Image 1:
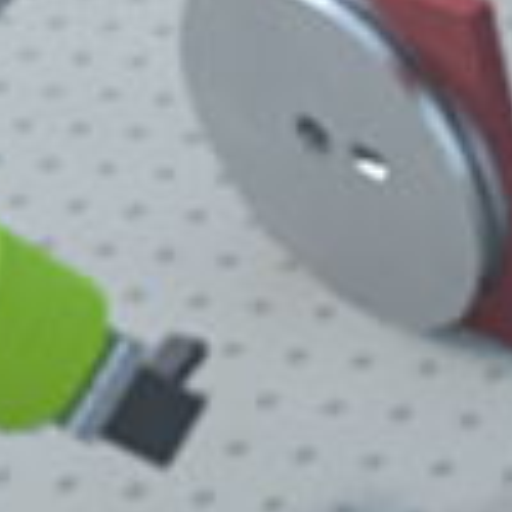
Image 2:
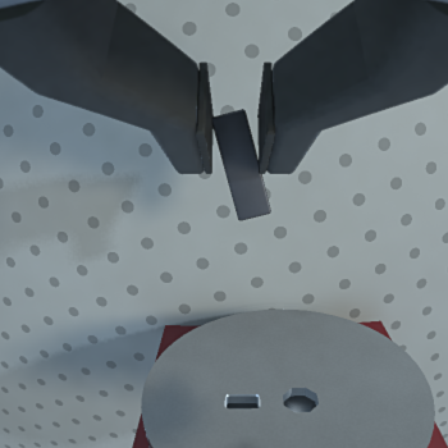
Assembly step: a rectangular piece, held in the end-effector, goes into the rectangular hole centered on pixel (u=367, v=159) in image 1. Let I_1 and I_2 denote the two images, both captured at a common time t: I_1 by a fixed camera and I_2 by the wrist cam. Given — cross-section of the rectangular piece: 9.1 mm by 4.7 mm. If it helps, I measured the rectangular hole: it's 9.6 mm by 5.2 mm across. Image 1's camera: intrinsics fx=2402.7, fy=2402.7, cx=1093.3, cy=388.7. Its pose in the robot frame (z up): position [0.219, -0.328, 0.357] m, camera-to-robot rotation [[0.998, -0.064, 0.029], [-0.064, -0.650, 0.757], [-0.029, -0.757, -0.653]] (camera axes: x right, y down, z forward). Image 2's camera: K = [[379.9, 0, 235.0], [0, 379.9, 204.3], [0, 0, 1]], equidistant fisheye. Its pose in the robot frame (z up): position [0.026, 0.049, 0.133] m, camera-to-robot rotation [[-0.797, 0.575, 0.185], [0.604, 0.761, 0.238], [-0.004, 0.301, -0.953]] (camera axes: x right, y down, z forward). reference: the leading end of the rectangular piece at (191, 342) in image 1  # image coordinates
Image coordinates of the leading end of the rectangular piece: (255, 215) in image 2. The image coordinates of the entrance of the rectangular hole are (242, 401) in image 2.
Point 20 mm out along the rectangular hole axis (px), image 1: (299, 205)
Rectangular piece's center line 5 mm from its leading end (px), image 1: (177, 357)
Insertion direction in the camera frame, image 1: [0.55, -0.56, 0.62]
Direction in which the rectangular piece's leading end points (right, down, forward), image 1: [0.32, -0.67, 0.67]
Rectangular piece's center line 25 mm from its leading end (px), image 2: (231, 125)
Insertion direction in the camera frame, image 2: [0.00, 0.95, 0.30]
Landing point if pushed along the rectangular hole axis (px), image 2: (251, 365)
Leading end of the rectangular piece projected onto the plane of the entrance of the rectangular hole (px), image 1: (374, 214)
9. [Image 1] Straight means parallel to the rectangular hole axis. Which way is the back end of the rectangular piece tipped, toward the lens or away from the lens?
Toward the lens
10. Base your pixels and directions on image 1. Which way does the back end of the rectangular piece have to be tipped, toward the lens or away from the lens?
Away from the lens
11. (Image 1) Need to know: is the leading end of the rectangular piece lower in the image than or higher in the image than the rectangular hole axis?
Lower
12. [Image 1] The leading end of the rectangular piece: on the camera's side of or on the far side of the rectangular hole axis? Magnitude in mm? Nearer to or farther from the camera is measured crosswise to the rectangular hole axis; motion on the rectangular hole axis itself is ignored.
Far side, 13 mm
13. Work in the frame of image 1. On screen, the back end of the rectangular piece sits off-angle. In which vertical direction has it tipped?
Down
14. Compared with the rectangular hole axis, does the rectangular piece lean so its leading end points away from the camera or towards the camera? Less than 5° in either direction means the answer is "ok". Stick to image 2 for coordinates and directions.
ok
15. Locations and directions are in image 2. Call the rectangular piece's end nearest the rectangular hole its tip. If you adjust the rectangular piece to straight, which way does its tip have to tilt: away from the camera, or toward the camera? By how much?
Away from the camera, 3 degrees
